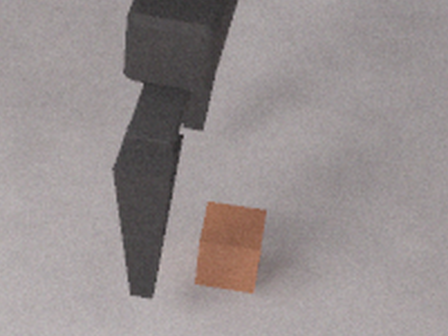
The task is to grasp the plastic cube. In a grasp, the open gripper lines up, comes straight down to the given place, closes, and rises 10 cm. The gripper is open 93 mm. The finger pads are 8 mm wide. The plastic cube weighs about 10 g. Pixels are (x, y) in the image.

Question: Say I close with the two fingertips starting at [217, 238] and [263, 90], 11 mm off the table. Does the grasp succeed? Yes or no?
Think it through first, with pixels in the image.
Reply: Way in: a finger hits the plastic cube at [228, 225].
Answer: No
